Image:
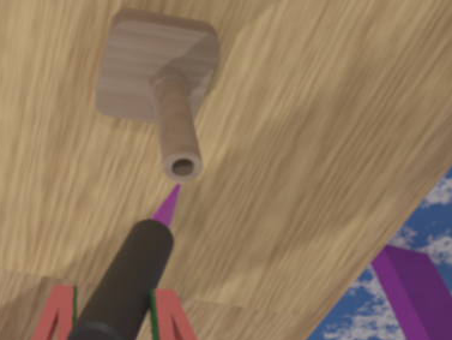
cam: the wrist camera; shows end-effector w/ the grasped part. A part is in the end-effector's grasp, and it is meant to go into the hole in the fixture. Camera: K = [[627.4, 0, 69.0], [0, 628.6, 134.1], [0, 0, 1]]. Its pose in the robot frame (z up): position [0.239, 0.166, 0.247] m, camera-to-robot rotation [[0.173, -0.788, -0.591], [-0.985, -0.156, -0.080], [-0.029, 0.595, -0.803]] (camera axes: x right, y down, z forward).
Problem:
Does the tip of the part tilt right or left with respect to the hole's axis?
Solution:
Right
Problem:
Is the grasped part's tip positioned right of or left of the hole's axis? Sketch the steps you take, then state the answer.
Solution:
Tip at (178, 185), hole at (183, 167)
Gap along the axis ≈ 10.2 mm
Pushed straight in, it lands at (175, 167)
Its miss has a component of 7.3 px left
Scale that way ≈ 2.74 px/mm
Offset = 7.3 / 2.74 = 2.7 mm
Answer: Left
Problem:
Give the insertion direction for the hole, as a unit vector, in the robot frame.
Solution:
[0.00, 0.00, -1.00]
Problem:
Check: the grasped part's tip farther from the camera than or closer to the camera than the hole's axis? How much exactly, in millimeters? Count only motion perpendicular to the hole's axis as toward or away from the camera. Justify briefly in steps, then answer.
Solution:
Tip at (178, 185), hole at (183, 167)
Gap along the axis ≈ 10.2 mm
Pushed straight in, it lands at (175, 167)
Its miss has a component of 1.7 px closer to the camera
Scale that way ≈ 2.07 px/mm
Offset = 1.7 / 2.07 = 0.8 mm
Answer: 0.8 mm closer
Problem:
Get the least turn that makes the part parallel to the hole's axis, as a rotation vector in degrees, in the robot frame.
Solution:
[21, -18, 0]
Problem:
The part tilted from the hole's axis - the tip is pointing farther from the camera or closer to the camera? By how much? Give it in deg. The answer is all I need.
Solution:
25° farther
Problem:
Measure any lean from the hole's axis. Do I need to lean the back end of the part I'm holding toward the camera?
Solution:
No.
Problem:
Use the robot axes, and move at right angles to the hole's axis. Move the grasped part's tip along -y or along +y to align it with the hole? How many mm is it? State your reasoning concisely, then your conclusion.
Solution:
Move right ≈ 2.7 mm, along [0.40, -0.92, 0.00]
Move farther from the camera ≈ 0.8 mm, along [-0.92, -0.40, 0.00]
y: 2.7 × -0.92 + 0.8 × -0.4 = -2.8 mm
Answer: 2.8 mm -y
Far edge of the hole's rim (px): (184, 176)
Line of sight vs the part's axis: 21°
